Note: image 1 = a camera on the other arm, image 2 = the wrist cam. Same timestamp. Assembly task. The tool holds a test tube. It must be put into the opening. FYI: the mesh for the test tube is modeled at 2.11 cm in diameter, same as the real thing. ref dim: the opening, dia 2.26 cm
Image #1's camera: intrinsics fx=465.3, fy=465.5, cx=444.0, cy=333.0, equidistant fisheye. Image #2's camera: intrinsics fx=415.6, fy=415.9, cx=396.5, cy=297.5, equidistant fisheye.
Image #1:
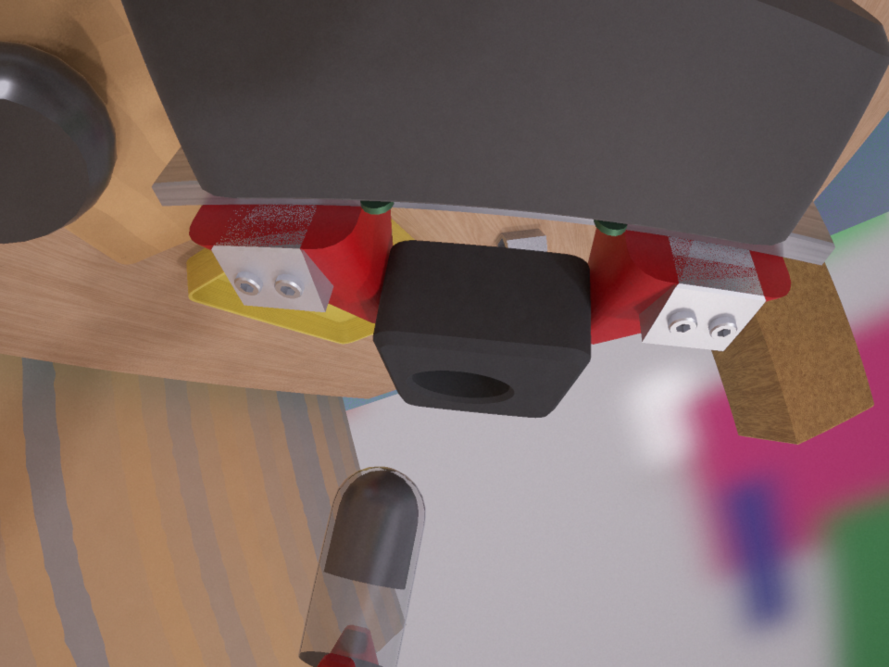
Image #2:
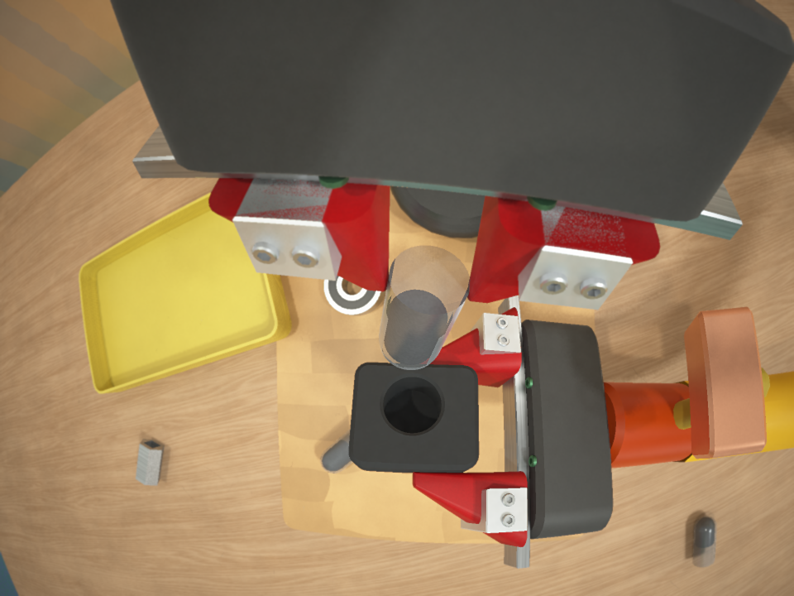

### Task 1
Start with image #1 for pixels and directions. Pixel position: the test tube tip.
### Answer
(388, 469)
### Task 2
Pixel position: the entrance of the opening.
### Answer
(460, 388)
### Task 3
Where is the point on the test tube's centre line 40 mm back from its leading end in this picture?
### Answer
(352, 640)
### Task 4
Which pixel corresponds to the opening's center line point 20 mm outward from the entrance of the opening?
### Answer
(449, 475)
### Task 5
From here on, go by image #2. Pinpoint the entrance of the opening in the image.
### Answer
(412, 403)
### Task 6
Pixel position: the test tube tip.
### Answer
(406, 350)
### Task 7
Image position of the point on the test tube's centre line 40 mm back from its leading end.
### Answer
(426, 290)
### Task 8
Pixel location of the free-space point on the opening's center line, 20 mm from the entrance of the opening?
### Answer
(413, 389)
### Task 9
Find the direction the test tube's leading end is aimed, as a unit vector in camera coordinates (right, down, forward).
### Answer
[-0.11, 0.51, 0.85]
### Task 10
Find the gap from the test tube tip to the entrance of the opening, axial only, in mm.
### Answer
20.0 mm
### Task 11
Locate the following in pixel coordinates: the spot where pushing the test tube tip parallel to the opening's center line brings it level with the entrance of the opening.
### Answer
(406, 368)
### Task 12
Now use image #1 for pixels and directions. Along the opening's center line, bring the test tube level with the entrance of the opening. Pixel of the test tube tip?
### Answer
(400, 386)
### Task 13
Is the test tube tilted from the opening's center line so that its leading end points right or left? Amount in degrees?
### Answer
right, 3°
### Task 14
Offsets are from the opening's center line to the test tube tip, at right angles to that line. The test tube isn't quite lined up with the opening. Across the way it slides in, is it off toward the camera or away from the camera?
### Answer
away
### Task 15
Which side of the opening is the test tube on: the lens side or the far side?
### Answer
the far side
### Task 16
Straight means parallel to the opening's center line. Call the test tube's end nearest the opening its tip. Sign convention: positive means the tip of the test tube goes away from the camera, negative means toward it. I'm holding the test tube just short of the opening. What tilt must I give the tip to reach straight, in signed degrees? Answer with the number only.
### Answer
-7
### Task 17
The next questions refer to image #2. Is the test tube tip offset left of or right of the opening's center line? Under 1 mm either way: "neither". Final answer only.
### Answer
left
